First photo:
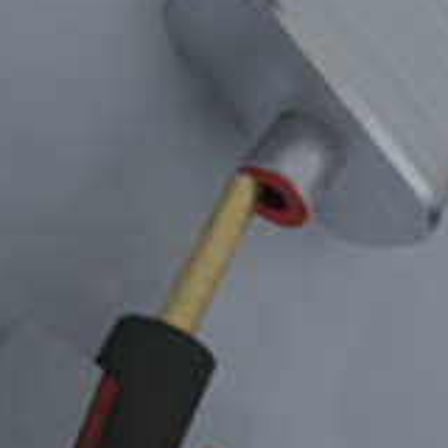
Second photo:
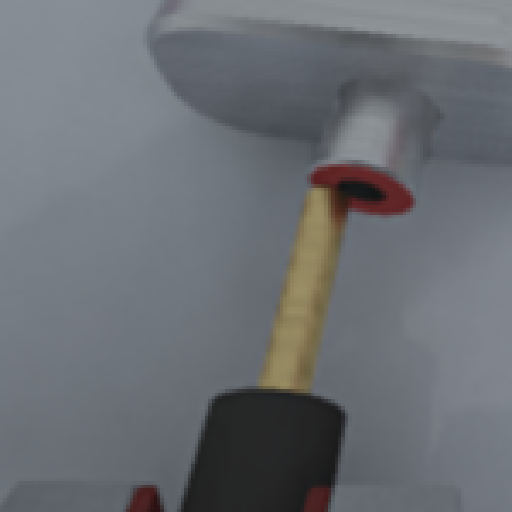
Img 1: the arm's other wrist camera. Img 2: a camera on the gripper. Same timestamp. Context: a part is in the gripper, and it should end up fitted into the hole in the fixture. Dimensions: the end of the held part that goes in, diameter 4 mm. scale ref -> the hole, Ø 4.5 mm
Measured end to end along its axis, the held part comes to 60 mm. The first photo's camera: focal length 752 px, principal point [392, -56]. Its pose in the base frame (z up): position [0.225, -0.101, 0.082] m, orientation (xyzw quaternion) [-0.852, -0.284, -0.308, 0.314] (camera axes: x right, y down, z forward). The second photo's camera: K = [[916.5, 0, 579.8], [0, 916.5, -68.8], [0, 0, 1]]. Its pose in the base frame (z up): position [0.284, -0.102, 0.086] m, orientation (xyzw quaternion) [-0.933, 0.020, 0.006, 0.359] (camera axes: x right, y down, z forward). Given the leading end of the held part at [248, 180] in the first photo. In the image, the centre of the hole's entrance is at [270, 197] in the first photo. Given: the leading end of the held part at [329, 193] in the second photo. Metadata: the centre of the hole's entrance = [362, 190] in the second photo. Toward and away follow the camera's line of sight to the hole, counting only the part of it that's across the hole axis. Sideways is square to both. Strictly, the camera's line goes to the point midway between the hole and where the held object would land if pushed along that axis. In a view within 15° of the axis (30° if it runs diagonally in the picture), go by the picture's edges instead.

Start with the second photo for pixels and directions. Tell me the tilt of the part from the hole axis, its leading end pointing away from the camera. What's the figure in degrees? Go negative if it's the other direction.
6

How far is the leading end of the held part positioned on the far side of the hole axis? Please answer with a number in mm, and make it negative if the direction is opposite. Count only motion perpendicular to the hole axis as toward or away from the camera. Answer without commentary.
1.6

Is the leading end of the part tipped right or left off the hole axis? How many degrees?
6° left

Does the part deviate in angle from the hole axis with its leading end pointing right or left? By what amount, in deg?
6° left

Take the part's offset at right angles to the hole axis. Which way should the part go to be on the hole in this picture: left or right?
right

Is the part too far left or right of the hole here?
left
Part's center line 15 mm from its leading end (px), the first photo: [181, 313]
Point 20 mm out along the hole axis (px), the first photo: [152, 367]
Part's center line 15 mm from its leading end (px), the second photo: [288, 370]
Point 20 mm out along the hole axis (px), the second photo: [277, 443]
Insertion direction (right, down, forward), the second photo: [0.15, -0.74, 0.66]
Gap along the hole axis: 0.4 mm
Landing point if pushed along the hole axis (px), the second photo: [330, 189]
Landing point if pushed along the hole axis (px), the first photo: [250, 178]
